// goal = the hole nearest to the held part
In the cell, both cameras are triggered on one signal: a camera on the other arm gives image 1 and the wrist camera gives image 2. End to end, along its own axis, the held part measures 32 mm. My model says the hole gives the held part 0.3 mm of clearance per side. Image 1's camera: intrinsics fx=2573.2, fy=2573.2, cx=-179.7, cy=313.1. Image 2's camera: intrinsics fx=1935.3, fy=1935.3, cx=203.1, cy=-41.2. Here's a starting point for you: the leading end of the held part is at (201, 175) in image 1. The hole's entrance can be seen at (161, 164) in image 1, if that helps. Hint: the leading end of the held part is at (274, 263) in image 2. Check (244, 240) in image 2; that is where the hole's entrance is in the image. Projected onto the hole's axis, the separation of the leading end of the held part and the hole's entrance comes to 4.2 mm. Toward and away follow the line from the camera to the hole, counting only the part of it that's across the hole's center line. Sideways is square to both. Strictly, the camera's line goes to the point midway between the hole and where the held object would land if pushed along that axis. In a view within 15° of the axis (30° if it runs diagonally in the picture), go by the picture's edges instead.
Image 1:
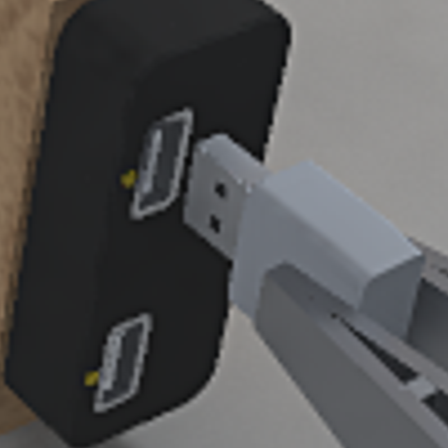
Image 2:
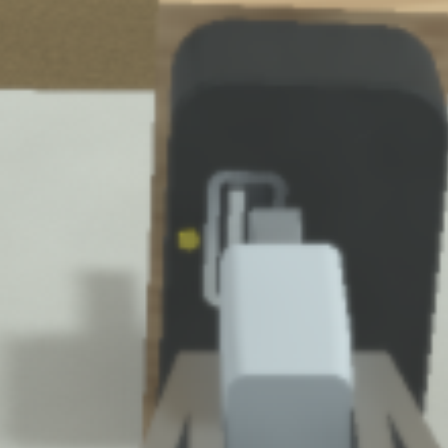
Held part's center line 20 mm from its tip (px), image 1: (312, 266)
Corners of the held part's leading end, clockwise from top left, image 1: (193, 143), (221, 131), (208, 207), (180, 219)
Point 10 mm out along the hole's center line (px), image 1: (215, 208)
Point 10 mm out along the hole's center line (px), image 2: (246, 295)
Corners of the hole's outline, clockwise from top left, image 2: (220, 181), (274, 183), (267, 298), (214, 296)
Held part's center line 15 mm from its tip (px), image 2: (280, 352)
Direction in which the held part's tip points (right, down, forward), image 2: [0.00, -0.37, 0.93]
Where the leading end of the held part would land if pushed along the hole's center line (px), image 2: (272, 241)
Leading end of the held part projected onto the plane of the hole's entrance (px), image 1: (178, 157)

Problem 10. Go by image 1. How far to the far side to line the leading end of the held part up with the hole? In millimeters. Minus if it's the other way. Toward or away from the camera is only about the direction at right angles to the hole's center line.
-2

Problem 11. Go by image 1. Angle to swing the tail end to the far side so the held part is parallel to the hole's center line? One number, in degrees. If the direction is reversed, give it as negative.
0

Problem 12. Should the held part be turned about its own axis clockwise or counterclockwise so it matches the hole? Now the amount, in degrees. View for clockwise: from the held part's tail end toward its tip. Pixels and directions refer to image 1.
2 degrees clockwise
